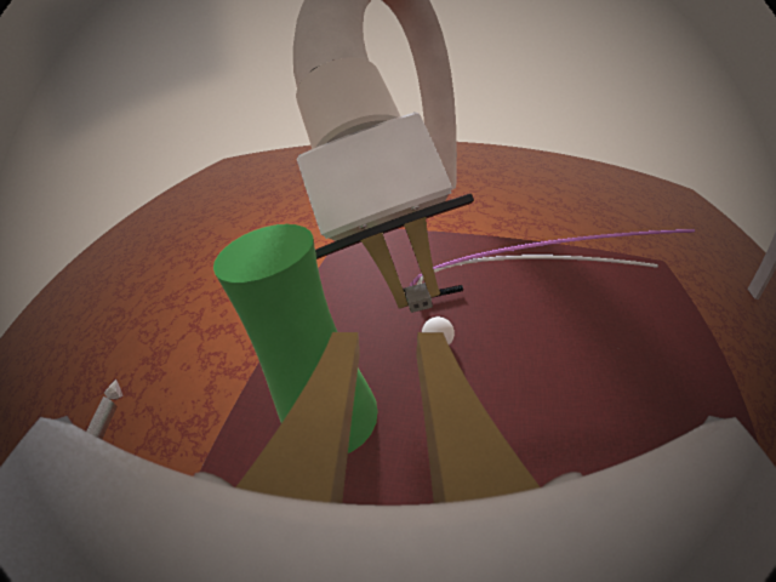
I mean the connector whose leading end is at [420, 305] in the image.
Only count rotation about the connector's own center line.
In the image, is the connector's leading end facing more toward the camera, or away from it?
toward

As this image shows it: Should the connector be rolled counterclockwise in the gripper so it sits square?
yes

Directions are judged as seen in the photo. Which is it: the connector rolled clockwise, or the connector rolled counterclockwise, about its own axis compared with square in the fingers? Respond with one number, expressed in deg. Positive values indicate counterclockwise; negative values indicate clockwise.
-6

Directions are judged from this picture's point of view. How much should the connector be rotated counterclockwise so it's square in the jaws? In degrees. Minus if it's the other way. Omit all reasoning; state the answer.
+6
